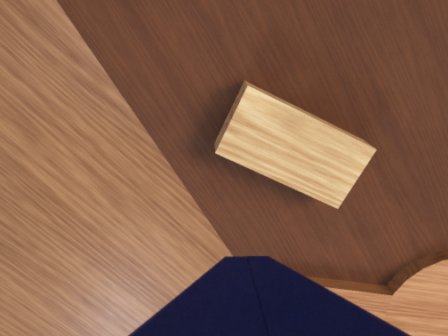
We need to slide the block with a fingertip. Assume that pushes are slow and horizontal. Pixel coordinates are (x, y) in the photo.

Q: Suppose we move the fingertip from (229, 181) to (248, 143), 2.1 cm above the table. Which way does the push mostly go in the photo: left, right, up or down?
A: up

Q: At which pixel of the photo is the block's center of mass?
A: (292, 146)

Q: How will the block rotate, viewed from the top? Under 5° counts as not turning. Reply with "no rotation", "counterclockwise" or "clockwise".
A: clockwise
